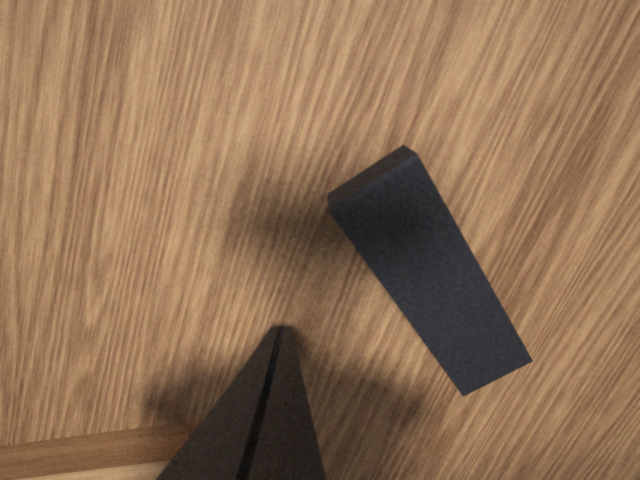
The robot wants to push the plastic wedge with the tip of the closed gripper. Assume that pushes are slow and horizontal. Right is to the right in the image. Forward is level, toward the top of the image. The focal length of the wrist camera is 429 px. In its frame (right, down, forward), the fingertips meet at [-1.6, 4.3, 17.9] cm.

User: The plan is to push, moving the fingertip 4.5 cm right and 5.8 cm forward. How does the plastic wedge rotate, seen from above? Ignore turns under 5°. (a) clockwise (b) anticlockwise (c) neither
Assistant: a

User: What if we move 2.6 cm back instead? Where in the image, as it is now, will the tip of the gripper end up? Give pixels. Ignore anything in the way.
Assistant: [283, 394]
